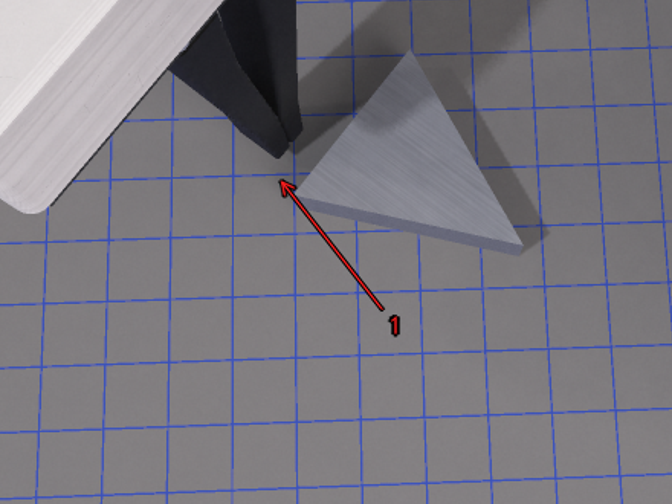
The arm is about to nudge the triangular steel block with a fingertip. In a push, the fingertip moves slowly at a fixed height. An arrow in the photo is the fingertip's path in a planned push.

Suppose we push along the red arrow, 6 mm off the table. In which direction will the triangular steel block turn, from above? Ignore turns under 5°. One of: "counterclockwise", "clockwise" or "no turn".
clockwise
